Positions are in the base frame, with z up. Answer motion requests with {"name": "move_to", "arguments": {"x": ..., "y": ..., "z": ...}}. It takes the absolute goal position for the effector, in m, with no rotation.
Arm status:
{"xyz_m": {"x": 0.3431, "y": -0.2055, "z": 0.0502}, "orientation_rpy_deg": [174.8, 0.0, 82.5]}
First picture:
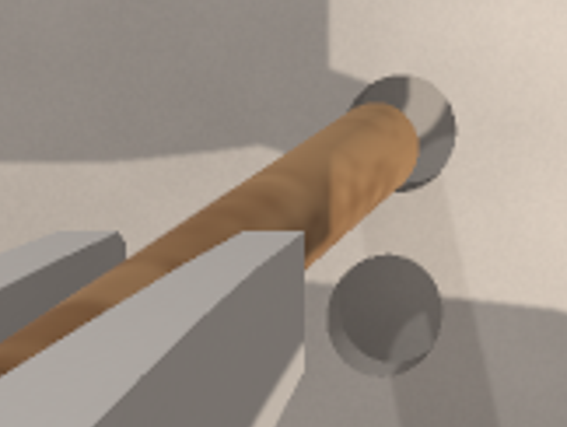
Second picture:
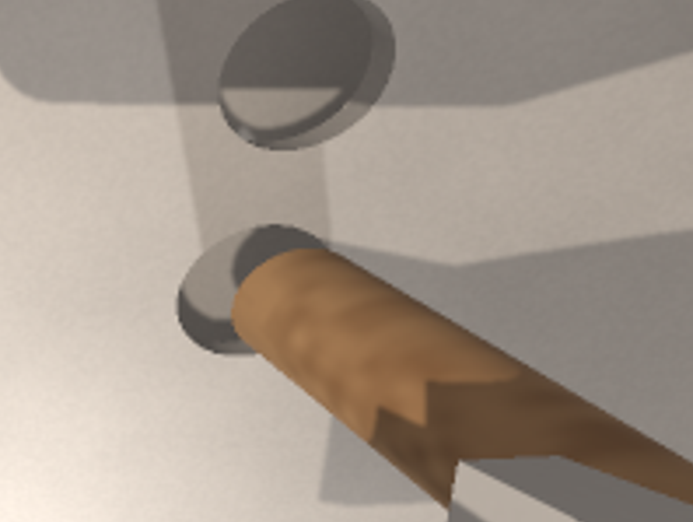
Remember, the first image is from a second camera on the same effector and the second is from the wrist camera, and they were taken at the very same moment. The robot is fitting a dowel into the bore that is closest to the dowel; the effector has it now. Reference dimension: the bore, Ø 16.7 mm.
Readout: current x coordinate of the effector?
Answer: 0.3431
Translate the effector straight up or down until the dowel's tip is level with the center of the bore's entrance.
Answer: {"name": "move_to", "arguments": {"x": 0.3431, "y": -0.2055, "z": 0.0466}}
